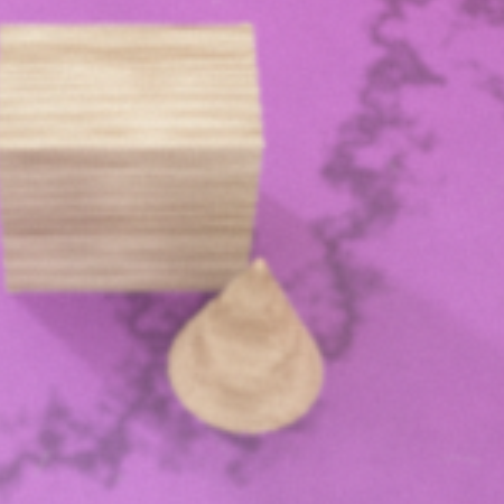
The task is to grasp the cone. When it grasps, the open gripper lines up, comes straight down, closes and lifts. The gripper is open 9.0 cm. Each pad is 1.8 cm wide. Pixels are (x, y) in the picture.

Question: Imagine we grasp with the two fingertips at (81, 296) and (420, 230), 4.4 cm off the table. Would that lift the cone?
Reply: Yes.
